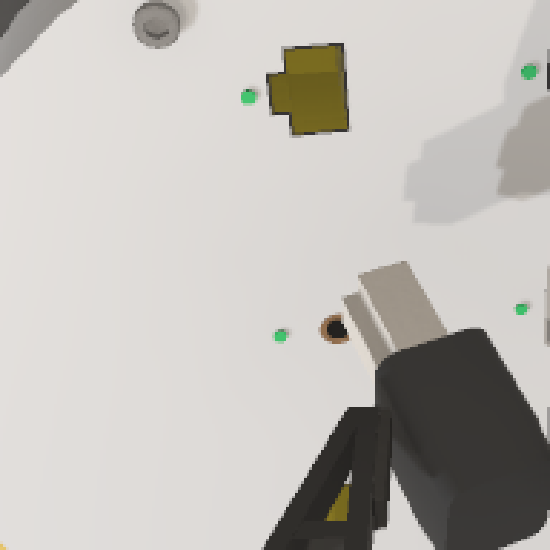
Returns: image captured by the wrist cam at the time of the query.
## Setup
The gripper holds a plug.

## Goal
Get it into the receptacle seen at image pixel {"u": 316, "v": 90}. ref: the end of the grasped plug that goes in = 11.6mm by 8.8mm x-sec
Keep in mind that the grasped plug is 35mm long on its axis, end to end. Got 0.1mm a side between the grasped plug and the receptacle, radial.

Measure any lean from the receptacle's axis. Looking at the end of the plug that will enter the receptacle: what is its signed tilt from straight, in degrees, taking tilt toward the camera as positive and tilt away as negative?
11°
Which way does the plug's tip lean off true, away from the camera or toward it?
Toward
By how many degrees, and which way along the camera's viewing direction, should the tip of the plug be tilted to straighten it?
11° away from the camera
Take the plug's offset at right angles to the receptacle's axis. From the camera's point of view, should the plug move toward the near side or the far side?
Toward the near side.
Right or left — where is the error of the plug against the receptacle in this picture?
Right
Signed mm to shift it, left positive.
4 mm
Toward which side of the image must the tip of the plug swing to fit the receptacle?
Right
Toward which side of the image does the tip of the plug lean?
Left
